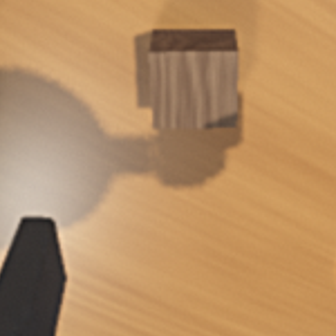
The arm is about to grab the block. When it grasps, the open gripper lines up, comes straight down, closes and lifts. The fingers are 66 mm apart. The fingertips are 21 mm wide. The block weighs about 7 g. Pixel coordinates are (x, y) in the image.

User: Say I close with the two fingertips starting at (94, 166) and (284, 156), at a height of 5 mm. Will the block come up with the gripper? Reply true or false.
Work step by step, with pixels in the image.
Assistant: Way in: clear.
Between the pads: nothing. They close 9 mm to the side of it.
Answer: false
